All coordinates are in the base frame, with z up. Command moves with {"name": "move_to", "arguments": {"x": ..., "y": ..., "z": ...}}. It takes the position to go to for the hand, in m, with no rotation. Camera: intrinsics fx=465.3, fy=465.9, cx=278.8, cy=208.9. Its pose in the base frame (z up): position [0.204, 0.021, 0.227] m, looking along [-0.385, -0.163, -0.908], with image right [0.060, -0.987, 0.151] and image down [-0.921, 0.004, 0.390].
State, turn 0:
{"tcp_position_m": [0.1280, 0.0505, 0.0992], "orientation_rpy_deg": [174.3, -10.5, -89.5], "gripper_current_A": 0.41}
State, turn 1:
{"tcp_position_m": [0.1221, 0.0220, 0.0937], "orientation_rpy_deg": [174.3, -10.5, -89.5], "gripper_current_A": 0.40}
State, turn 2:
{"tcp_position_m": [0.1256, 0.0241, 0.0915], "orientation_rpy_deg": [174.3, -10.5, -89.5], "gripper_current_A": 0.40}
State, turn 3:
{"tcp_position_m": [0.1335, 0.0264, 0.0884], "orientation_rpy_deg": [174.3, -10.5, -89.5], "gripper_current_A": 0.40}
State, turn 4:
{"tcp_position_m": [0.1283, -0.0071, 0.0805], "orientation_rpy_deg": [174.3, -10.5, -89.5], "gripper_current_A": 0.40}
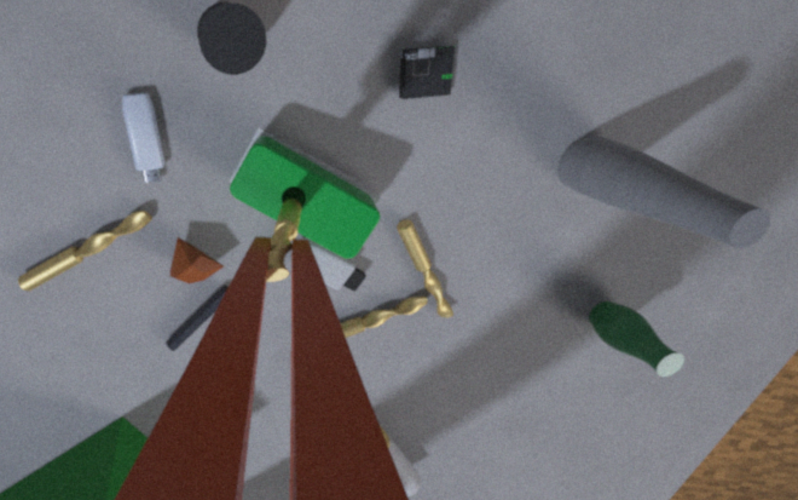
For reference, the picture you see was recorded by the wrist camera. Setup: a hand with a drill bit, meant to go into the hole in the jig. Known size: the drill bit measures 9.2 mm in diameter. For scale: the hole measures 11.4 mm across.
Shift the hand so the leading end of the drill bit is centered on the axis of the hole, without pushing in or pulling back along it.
{"name": "move_to", "arguments": {"x": 0.1329, "y": -0.0078, "z": 0.0802}}
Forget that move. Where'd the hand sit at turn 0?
[0.1280, 0.0505, 0.0992]
